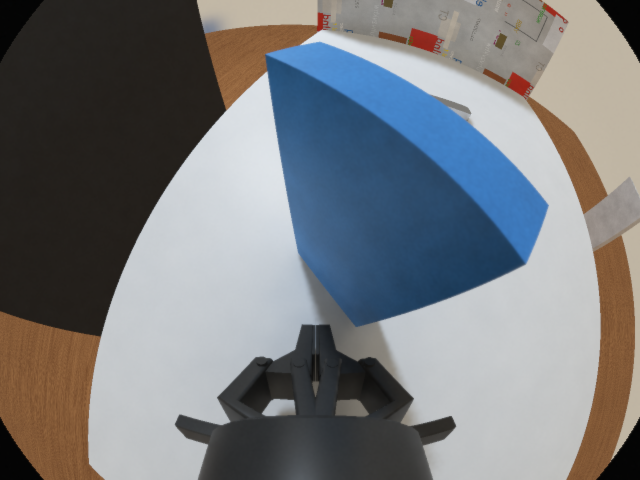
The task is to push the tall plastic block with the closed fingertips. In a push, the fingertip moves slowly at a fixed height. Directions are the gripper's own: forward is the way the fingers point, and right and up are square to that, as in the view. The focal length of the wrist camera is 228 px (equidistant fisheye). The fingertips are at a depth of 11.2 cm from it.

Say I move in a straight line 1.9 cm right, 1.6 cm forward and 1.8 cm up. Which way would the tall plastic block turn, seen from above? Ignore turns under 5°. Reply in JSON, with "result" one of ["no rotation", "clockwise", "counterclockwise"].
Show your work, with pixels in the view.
The push goes from (315, 339) to (350, 295).
In the view, it goes mostly up.
The center of mass is at (348, 243). Projected to the push's height, it's at (336, 278).
The push's line passes right of the center of mass.
Pushing up, right of the center of mass, turns it counterclockwise.
Answer: {"result": "counterclockwise"}

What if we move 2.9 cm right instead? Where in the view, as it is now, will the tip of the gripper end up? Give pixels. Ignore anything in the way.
(369, 338)

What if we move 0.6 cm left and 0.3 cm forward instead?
(304, 335)
